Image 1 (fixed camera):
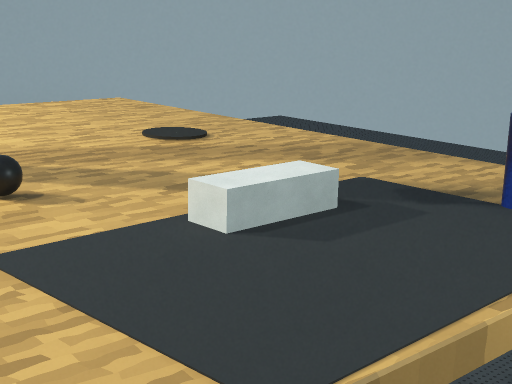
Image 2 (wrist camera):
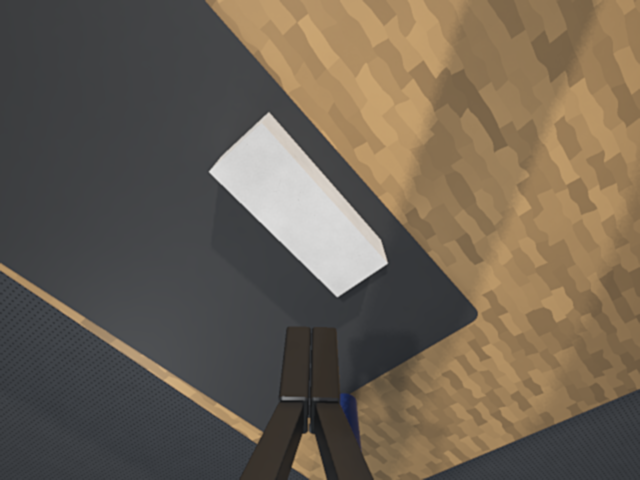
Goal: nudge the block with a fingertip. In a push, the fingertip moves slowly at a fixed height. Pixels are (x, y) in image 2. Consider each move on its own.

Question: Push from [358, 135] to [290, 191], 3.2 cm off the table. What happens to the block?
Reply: It slides, and turns counterclockwise by about 20° (seen from above).

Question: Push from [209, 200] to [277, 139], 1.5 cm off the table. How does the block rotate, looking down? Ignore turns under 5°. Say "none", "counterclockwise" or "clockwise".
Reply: clockwise

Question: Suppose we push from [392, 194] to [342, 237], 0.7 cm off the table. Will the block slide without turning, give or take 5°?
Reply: No.

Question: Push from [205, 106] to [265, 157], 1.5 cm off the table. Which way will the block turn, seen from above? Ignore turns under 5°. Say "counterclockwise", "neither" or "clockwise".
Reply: neither

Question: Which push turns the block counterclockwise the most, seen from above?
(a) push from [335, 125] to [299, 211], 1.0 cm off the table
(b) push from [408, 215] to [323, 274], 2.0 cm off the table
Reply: (a)

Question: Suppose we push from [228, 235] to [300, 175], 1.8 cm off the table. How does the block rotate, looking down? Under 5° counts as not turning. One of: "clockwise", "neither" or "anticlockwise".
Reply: clockwise

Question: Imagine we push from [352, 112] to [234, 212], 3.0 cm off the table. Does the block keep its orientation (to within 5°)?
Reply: No

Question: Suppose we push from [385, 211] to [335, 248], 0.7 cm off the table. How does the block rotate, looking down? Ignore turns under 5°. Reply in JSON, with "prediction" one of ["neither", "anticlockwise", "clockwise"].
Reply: {"prediction": "clockwise"}

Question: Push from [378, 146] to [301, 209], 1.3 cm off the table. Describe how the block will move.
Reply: It slides along with almost no turn.

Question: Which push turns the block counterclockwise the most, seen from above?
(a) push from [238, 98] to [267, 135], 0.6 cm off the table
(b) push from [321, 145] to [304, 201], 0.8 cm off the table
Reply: (b)

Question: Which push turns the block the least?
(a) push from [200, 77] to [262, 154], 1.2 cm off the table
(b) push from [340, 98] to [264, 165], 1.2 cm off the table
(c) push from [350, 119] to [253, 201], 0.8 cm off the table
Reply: (a)
